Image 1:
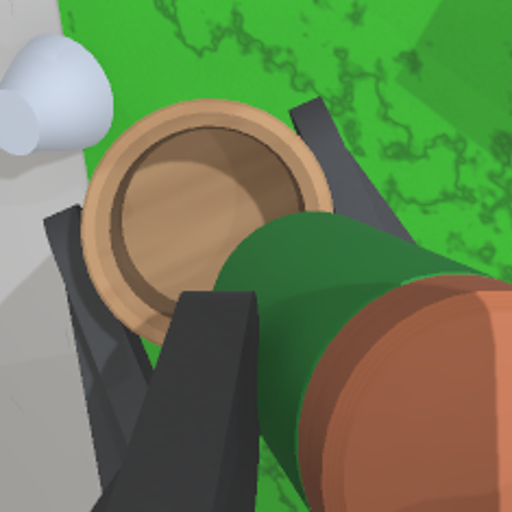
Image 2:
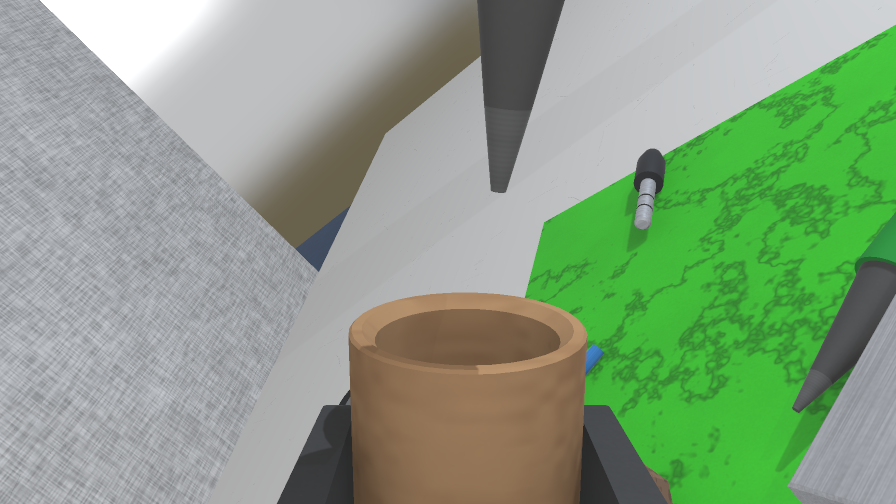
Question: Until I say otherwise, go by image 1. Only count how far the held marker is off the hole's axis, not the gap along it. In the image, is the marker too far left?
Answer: No
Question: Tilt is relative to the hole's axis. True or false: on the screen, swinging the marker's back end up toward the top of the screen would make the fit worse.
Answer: False
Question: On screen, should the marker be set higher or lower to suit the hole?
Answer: higher
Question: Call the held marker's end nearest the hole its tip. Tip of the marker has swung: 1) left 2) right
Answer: 1
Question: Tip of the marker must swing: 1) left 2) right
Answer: 2
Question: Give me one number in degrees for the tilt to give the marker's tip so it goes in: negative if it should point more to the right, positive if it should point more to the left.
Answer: -7°
